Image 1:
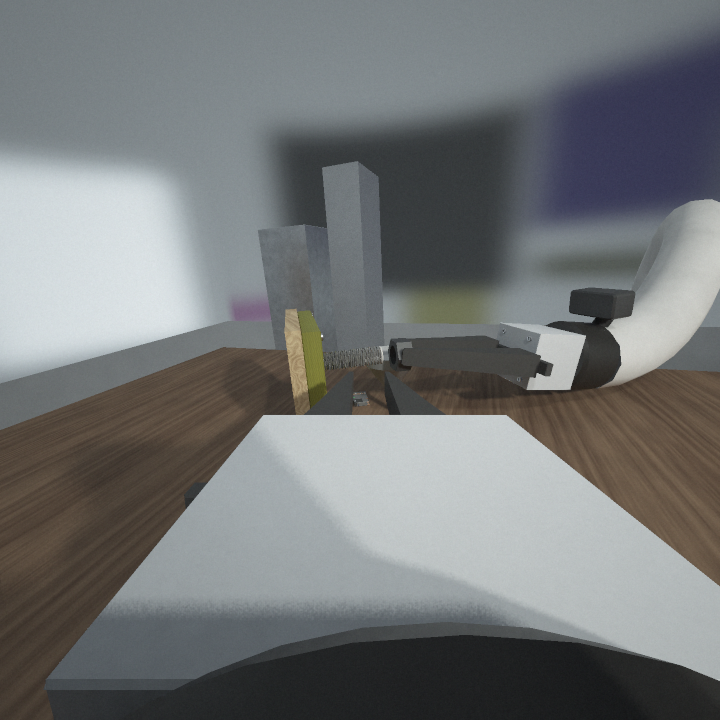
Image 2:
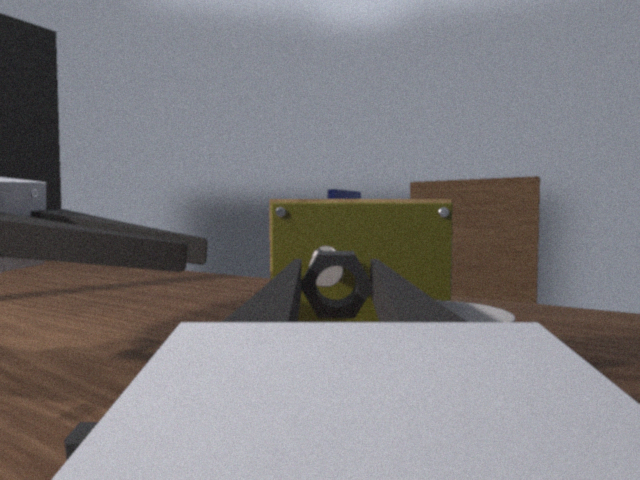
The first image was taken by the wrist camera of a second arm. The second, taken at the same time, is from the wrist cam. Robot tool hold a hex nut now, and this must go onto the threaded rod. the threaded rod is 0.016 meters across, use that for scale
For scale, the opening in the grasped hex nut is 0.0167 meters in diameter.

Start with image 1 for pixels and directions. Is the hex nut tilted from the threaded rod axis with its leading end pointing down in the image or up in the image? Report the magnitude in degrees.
2.3° up
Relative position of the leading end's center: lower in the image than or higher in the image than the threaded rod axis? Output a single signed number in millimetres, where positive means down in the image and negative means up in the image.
1.6
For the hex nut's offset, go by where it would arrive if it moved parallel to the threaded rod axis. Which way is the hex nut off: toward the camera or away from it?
Away from the camera, 4.8 mm.
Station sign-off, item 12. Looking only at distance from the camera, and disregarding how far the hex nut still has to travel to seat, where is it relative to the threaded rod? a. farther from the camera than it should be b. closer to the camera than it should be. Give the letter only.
a
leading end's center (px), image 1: [392, 355]
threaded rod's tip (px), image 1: [380, 354]
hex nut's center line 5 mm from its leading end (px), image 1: [398, 354]
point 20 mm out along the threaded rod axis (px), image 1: [403, 351]
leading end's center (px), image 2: [335, 280]
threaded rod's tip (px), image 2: [326, 270]
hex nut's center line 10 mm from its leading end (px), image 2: [336, 285]
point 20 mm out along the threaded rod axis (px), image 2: [326, 276]
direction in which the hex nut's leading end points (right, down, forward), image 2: [0.00, -0.10, 1.00]
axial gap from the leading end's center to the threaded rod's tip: 12.0 mm
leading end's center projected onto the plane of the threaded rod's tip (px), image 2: [335, 276]
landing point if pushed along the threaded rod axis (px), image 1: [379, 356]
